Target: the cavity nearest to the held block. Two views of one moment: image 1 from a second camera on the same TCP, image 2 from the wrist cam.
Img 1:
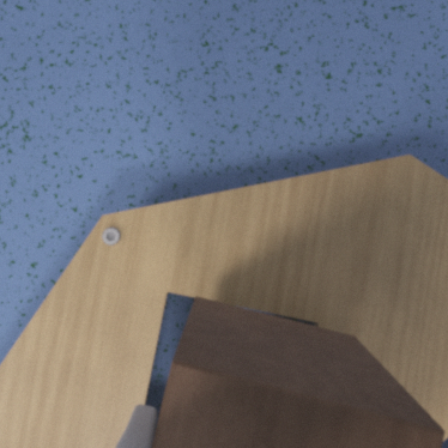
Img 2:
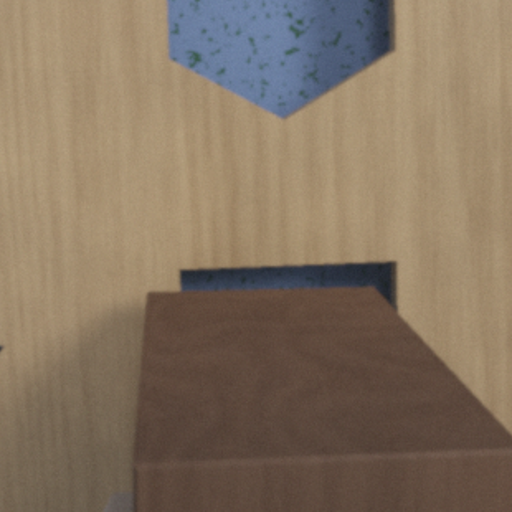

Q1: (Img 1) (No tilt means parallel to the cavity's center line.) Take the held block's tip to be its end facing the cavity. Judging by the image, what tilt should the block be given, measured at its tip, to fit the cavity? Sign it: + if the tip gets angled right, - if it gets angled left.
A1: -2.9°
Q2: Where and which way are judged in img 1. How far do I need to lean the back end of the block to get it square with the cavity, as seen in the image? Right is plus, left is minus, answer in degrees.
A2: 2.9°
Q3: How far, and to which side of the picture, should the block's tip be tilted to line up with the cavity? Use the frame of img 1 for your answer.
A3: 2.9° to the left
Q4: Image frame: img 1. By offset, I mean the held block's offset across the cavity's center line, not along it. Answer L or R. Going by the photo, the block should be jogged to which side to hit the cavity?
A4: L
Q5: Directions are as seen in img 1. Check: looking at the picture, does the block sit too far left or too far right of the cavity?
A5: Too far right
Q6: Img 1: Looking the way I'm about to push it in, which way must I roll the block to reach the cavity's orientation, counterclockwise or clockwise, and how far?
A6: Counterclockwise, 2.0°.
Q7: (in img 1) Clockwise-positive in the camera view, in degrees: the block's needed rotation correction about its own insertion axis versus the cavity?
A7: -2.0°
